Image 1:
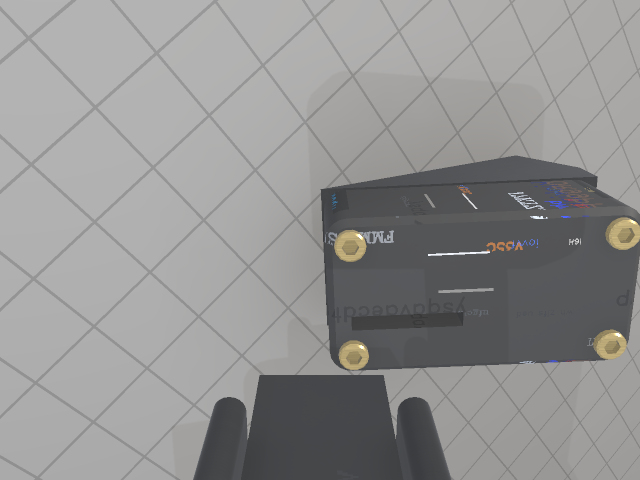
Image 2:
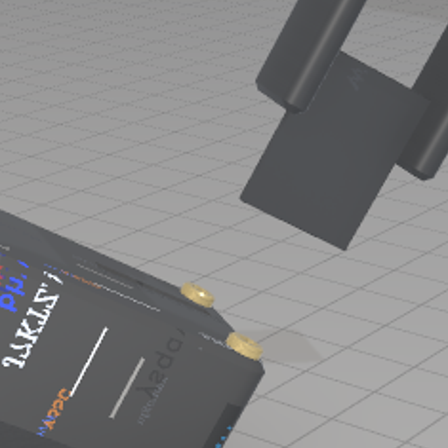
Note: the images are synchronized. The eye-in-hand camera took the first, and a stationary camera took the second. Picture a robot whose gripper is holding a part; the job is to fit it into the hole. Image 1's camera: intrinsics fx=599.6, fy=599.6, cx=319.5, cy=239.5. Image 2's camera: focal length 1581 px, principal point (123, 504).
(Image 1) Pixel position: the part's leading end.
(321, 379)
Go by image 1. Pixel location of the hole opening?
(407, 321)
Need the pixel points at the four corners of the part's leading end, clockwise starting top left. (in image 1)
(259, 374), (383, 374), (383, 384), (259, 384)
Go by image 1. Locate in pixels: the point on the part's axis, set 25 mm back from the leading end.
(321, 466)
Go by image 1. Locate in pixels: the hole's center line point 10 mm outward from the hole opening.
(413, 342)
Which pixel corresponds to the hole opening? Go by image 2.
(153, 289)
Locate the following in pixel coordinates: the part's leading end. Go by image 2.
(292, 225)
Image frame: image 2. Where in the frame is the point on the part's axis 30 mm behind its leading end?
(372, 81)
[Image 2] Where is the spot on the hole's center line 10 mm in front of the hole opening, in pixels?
(178, 242)
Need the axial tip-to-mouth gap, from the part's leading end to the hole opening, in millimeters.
21.7 mm
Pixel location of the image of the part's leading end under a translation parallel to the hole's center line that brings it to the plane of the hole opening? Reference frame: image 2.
(237, 324)
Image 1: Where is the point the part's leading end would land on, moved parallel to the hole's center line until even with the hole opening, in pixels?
(321, 327)
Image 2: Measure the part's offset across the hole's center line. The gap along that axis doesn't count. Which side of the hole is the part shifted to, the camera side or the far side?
The far side, 9.5 mm.
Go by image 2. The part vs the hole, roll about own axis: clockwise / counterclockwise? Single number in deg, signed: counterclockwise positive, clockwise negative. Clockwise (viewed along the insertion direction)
-3
